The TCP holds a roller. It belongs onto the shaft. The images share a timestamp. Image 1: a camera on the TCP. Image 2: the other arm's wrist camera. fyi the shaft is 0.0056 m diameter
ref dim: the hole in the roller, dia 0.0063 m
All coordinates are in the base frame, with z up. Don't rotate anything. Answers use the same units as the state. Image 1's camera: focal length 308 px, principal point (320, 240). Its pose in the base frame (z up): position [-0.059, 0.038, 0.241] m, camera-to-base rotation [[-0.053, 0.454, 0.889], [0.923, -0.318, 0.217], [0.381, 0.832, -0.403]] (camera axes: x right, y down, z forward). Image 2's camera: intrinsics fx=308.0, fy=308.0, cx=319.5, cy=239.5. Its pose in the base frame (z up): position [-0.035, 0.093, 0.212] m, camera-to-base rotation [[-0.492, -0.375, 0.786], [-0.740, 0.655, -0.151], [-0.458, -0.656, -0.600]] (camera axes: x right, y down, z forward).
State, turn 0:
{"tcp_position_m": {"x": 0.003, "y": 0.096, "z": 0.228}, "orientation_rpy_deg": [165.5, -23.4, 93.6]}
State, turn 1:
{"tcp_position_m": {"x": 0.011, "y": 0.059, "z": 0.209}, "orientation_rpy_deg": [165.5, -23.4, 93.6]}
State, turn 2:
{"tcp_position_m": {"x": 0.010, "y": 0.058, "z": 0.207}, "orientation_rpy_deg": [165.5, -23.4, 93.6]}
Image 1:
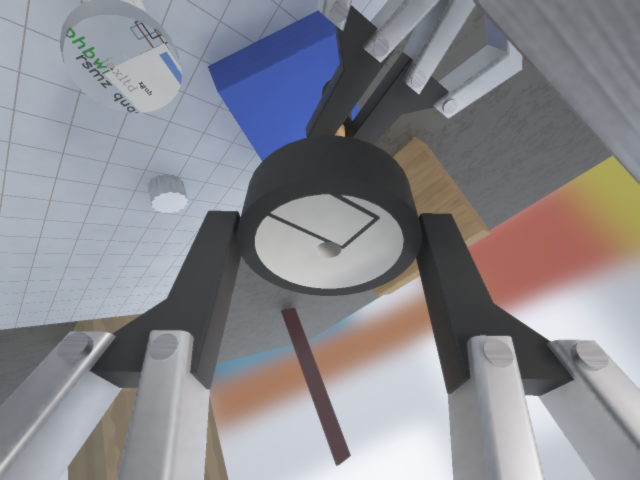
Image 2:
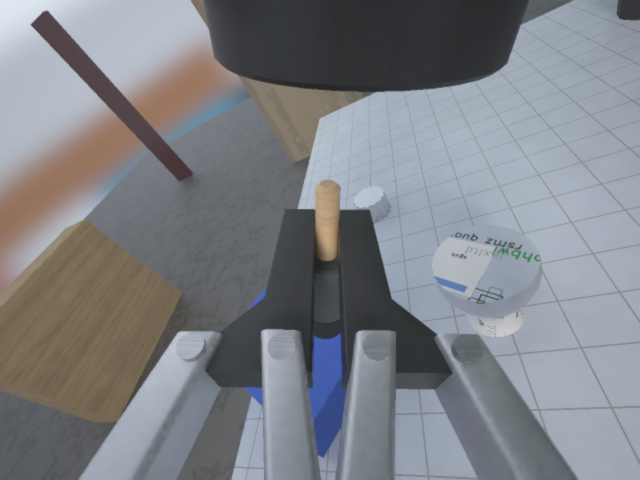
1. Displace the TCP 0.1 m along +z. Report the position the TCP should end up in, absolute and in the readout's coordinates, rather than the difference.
{"x": 0.010, "y": 0.058, "z": 0.307}
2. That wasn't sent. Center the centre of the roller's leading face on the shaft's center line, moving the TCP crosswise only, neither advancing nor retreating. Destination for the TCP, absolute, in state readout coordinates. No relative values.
{"x": 0.012, "y": 0.061, "z": 0.209}
